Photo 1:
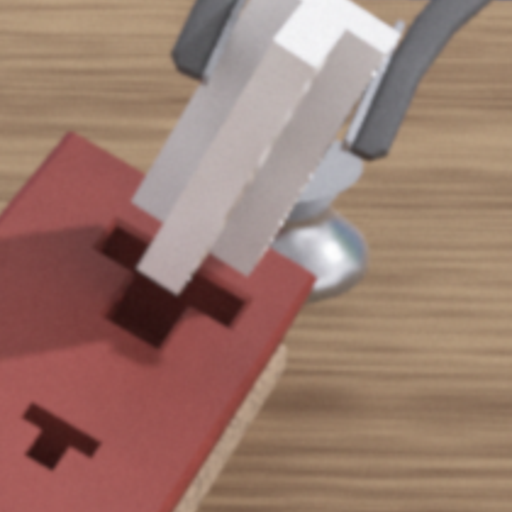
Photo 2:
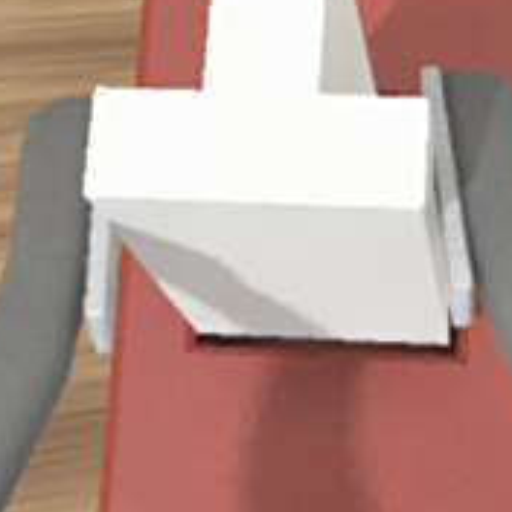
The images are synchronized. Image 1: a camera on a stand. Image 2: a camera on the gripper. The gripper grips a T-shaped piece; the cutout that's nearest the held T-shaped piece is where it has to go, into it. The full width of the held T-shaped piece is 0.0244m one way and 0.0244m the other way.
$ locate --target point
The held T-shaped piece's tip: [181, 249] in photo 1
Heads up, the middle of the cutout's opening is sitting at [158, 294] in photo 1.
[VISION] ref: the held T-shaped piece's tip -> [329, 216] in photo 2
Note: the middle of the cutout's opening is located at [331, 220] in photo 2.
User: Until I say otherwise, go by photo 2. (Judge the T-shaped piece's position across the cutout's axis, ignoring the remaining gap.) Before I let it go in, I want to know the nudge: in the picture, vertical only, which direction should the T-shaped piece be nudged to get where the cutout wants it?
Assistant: Up

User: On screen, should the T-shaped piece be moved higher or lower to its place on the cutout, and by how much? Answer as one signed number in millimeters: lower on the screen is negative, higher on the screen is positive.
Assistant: +1.9 mm

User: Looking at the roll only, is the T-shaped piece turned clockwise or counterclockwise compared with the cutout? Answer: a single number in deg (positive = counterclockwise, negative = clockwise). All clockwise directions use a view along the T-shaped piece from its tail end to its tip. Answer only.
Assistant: -1

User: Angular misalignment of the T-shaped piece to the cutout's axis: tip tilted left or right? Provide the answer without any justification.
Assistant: right
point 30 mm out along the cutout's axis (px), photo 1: [226, 168]
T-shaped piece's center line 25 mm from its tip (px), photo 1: [243, 146]
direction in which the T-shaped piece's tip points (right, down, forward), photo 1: [-0.48, 0.70, 0.52]
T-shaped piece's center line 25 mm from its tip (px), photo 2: [303, 147]
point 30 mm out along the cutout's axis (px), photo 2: [315, 140]
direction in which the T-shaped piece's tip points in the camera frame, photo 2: [0.09, 0.35, 0.93]
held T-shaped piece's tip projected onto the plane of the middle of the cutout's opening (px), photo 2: [334, 238]
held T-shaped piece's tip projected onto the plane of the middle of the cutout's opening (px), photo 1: [160, 288]

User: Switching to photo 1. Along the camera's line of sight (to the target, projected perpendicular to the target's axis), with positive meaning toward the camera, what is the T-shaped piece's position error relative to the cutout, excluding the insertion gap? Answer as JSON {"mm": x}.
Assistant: {"mm": -1.9}

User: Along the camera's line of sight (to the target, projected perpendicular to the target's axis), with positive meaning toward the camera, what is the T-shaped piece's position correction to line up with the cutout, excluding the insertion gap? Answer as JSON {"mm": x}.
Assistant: {"mm": 1.9}
